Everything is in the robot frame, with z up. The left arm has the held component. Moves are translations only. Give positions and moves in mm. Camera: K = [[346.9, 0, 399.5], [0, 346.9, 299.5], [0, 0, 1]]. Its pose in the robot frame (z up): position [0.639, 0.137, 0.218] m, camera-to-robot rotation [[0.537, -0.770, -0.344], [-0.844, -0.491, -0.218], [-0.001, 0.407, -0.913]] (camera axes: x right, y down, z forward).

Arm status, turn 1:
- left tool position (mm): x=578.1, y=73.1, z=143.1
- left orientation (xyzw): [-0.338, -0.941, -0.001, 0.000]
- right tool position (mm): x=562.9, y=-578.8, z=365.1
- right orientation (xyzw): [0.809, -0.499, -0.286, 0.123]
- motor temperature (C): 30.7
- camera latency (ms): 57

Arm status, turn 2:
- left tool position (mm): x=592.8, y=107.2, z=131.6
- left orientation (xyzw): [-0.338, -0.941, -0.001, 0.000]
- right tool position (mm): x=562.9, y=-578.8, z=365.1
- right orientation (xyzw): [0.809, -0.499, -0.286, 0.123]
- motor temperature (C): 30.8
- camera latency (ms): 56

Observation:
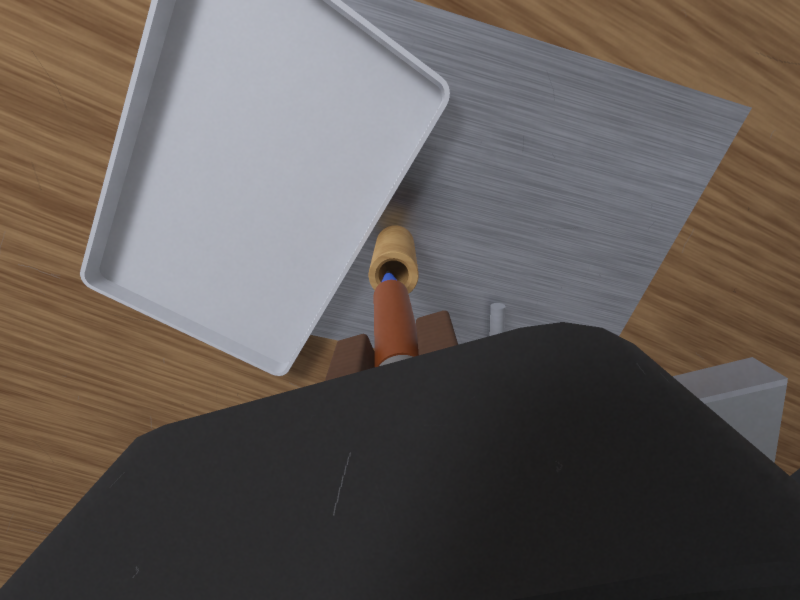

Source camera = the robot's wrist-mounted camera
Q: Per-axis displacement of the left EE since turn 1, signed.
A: x=14.7, y=34.1, z=-11.5

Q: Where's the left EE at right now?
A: x=592.8, y=107.2, z=131.6

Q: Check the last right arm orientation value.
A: [0.809, -0.499, -0.286, 0.123]
